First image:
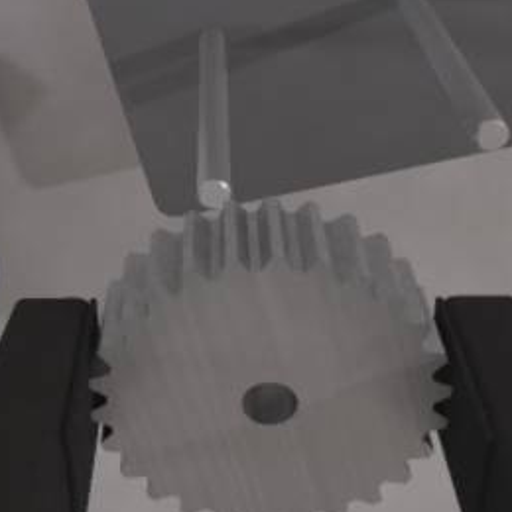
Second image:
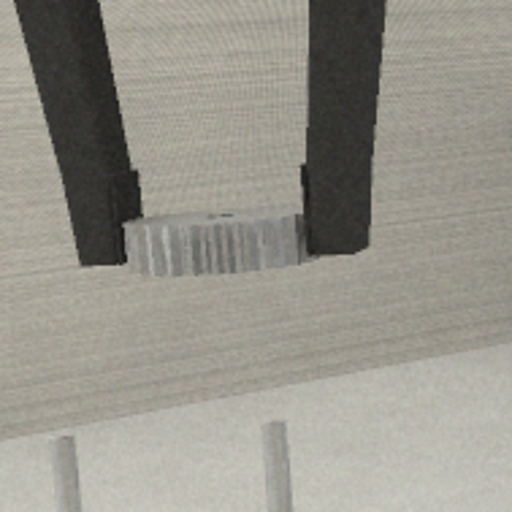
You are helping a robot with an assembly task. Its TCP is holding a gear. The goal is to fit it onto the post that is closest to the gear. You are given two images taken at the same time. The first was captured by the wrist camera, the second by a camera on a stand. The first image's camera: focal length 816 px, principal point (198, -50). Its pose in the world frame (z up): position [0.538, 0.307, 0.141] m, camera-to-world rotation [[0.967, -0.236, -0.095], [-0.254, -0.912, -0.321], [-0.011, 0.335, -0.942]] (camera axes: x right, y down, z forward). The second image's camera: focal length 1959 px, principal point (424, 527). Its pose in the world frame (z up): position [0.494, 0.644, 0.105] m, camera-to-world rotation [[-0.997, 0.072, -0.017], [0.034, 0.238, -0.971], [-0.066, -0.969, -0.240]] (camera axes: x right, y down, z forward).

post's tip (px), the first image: (214, 195)
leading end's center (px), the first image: (263, 333)
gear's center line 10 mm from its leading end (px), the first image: (269, 403)
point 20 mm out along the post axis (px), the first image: (215, 282)
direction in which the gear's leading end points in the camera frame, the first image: [0.01, -0.33, 0.94]
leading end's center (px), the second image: (224, 264)
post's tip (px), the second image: (272, 419)
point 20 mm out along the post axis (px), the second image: (264, 327)
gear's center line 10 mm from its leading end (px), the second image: (220, 216)
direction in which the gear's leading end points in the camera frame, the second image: [0.07, 0.97, 0.24]
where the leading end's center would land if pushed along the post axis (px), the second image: (239, 425)
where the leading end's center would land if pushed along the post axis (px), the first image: (250, 169)

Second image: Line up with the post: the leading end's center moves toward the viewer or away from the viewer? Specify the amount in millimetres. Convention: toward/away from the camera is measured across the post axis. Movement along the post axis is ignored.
3.1 mm away

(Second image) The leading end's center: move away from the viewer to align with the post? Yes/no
yes

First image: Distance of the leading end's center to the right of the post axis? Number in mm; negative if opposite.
+6.1

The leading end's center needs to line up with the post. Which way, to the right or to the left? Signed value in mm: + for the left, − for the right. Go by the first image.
+6.1

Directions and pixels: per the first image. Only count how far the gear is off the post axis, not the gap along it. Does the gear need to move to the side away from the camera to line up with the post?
Yes

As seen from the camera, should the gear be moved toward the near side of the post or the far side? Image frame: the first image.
far
